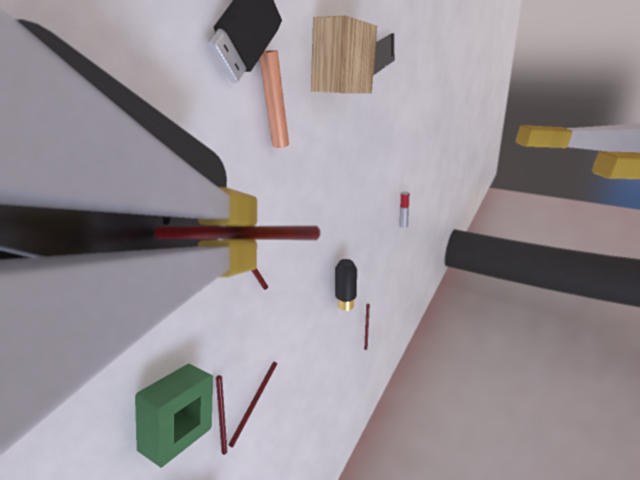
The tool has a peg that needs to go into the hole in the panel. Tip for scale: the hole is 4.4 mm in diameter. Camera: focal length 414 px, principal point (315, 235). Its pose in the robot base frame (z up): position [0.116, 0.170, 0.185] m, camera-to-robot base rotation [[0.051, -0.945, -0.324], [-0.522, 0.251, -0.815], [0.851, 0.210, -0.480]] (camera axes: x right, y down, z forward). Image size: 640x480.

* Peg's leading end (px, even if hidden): (157, 232)
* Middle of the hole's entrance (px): (165, 219)
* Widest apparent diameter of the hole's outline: 12 px
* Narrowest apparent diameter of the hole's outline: 9 px
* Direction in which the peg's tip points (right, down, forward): [-0.87, -0.01, 0.50]
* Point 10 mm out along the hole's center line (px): (187, 217)
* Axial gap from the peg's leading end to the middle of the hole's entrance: 1.5 mm

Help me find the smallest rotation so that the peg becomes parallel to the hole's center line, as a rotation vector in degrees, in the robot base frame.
[5, 1, -1]

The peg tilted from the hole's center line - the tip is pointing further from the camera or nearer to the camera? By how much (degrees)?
4.6 degrees further

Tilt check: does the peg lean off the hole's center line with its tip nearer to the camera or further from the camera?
Further

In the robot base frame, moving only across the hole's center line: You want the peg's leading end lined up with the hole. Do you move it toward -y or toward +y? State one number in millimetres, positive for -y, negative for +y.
+6.4

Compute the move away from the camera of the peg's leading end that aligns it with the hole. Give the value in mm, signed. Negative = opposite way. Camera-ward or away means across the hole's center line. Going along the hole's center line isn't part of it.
+5.7

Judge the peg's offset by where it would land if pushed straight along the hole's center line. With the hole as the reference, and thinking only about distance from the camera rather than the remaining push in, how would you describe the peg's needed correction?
Further from the camera

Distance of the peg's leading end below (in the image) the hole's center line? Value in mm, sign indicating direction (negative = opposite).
+4.5

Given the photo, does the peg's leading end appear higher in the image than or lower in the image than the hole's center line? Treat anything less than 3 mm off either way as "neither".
Lower
